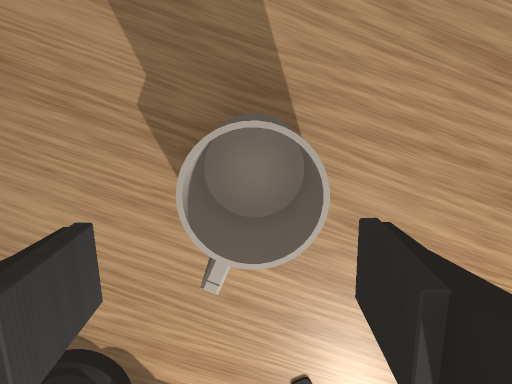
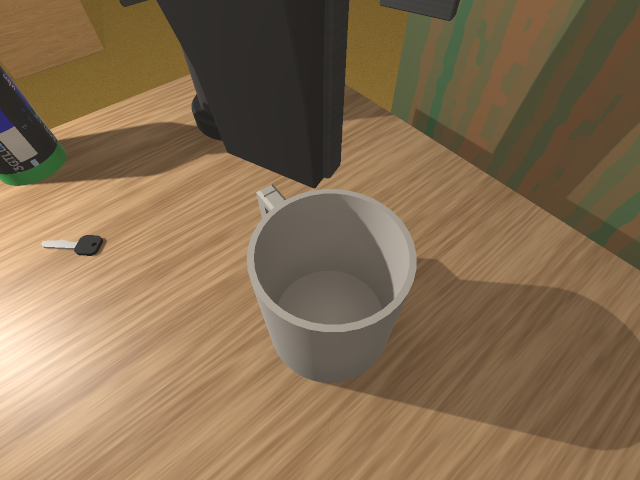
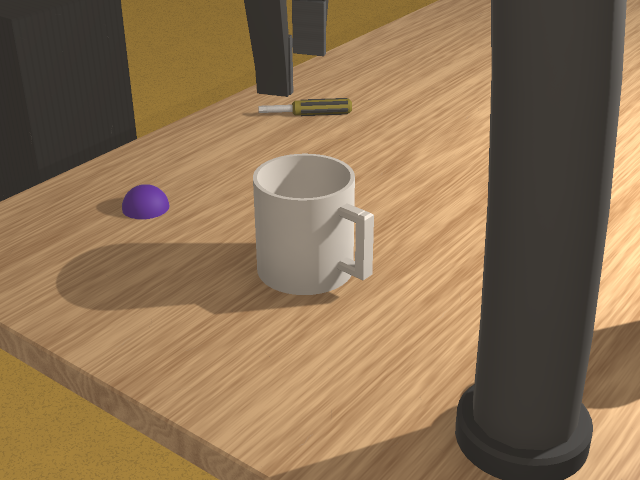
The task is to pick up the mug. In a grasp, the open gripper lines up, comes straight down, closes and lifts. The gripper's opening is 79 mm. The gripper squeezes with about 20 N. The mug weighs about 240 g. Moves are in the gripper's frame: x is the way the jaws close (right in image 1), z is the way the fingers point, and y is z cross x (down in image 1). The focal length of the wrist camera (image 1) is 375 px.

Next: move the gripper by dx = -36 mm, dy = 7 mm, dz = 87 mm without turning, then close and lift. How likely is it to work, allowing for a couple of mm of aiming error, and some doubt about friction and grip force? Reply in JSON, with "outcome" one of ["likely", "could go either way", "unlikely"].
{"outcome": "unlikely"}

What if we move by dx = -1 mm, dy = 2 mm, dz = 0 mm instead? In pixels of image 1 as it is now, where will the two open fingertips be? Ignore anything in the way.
(97, 270) and (353, 266)

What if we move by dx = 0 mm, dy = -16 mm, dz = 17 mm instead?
(113, 198) and (345, 194)

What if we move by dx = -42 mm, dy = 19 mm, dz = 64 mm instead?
(70, 243) and (232, 240)
